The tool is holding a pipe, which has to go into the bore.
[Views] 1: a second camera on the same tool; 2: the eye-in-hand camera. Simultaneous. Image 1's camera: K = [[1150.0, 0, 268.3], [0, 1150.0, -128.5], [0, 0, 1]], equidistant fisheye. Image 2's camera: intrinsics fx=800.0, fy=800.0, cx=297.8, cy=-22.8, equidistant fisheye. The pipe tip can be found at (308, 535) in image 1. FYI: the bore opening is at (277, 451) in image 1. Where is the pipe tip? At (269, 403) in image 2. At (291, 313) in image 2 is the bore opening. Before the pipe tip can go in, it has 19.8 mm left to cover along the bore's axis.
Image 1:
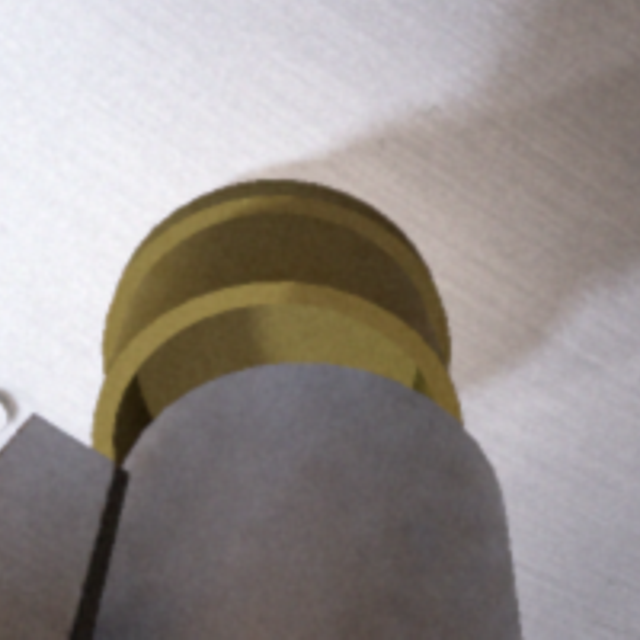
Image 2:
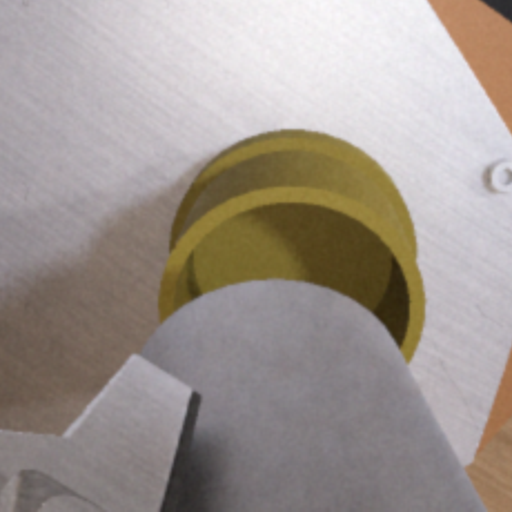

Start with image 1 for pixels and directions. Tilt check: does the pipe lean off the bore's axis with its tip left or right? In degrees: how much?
right, 7 degrees

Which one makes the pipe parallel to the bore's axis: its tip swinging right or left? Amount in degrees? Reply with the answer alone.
left, 7 degrees

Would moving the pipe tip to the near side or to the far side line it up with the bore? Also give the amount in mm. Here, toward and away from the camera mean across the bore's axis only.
far side, 2.8 mm

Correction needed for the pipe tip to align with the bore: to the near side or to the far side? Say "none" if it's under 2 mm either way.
far side

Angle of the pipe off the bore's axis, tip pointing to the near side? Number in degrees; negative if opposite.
-1
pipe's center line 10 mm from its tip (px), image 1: (296, 603)
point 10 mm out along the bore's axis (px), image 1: (278, 503)
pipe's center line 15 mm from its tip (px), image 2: (283, 479)
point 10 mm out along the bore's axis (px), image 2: (291, 345)
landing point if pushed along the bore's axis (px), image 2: (274, 332)
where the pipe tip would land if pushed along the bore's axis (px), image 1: (302, 426)

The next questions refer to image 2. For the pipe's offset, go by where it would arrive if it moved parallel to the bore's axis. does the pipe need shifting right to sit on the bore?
yes
